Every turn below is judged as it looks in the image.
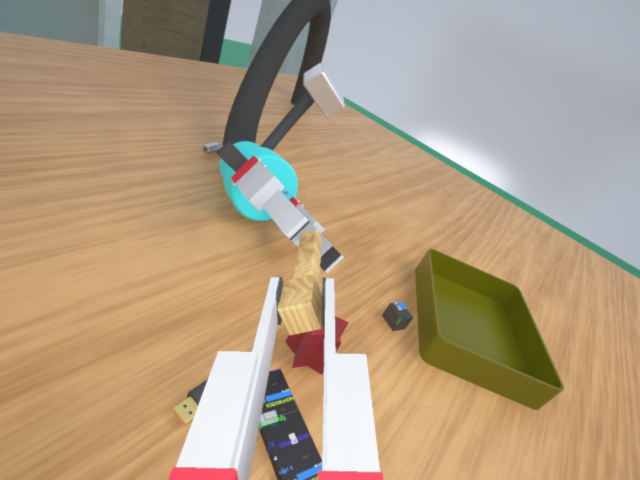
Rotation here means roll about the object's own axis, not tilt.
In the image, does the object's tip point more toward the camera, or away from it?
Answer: Away
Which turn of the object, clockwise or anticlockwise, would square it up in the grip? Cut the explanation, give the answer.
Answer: Clockwise
